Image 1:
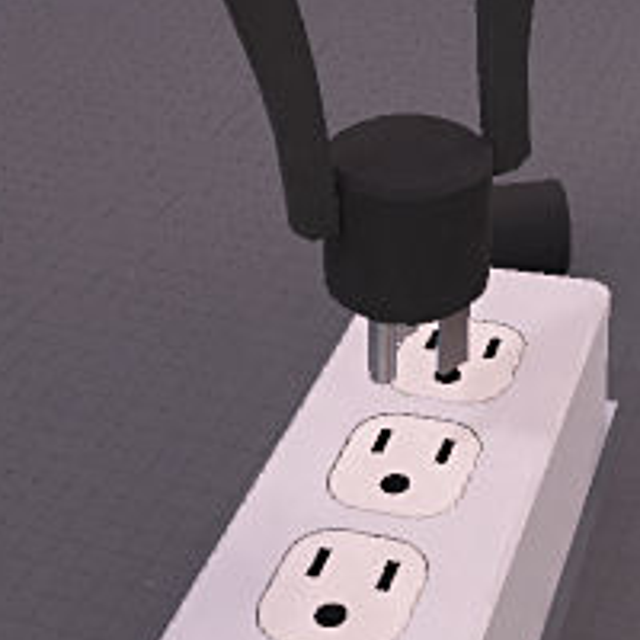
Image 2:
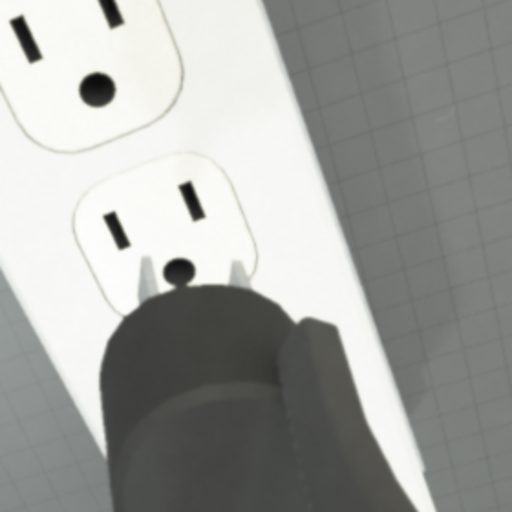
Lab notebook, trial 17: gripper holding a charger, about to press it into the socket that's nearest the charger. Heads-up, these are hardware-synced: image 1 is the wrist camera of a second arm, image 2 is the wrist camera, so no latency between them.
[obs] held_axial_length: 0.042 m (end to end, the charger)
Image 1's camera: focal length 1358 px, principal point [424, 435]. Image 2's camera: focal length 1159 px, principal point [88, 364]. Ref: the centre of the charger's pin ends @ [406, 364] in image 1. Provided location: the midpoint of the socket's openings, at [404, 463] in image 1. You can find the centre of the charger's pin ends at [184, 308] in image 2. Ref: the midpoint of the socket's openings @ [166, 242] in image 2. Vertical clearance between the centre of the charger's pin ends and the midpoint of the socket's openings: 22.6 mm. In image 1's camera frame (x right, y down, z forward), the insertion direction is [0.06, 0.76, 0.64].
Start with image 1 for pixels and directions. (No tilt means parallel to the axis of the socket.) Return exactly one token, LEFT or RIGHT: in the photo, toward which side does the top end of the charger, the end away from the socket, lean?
RIGHT
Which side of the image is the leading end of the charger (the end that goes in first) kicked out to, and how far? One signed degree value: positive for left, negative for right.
4°
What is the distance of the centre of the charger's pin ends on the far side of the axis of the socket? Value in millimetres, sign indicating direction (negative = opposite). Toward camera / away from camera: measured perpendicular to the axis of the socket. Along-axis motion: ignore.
0.6
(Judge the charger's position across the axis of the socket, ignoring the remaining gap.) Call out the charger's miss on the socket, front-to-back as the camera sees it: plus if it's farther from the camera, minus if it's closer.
+0.6 mm
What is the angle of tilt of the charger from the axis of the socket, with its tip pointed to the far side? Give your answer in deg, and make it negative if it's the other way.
0
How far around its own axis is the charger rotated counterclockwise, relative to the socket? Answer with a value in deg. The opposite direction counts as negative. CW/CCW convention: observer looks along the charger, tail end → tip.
-28
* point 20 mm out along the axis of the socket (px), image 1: [397, 379]
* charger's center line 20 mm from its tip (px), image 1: [406, 268]
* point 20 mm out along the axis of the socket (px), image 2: [175, 309]
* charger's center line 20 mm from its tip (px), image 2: [204, 384]
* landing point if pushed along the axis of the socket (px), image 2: [172, 232]
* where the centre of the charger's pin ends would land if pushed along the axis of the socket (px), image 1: [414, 460]
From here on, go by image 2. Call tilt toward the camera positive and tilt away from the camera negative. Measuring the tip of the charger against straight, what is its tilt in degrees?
-2°
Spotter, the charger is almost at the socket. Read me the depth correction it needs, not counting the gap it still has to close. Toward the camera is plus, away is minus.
-1.6 mm
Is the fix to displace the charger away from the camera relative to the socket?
Yes
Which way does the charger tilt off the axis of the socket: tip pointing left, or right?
left
